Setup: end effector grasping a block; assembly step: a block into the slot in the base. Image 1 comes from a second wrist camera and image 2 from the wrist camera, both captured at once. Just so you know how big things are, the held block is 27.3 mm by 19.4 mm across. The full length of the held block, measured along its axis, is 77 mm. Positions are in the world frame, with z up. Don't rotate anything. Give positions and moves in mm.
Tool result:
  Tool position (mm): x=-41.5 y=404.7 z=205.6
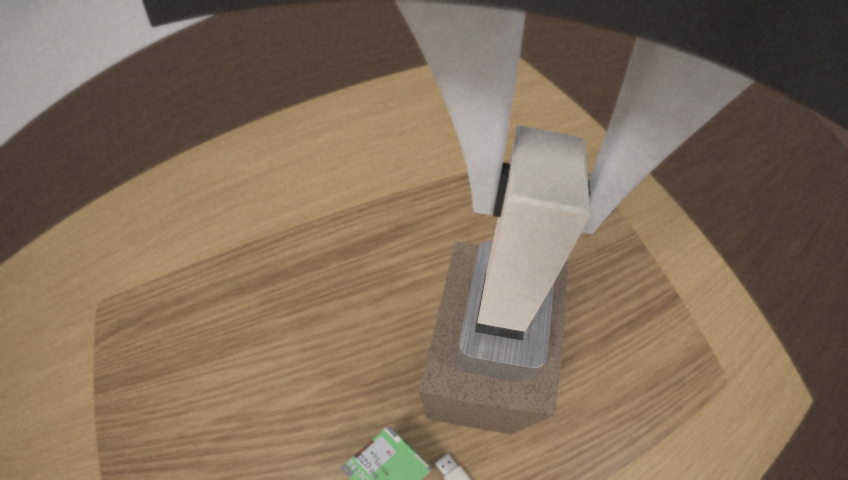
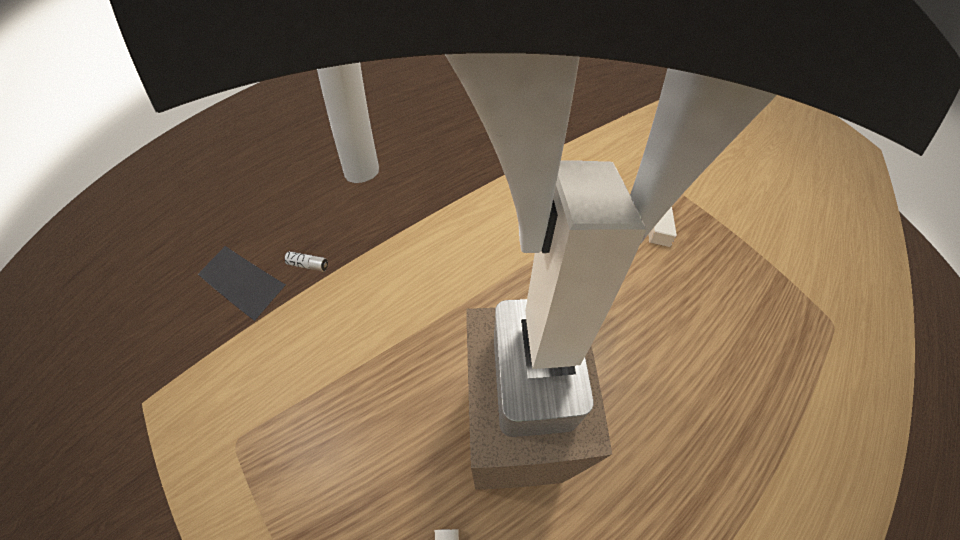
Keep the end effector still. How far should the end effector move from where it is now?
x=0.0 y=0.0 z=0.0
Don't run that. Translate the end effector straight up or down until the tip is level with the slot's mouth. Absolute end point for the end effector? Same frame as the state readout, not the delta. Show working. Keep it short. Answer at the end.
Now at x=-41.5 y=404.7 z=205.6
Move by x=0.0 y=0.0 z=-7.4
x: -41.5 + 0.0 = -41.5
y: 404.7 + 0.0 = 404.7
z: 205.6 - 7.4 = 198.2
Answer: x=-41.5 y=404.7 z=198.2
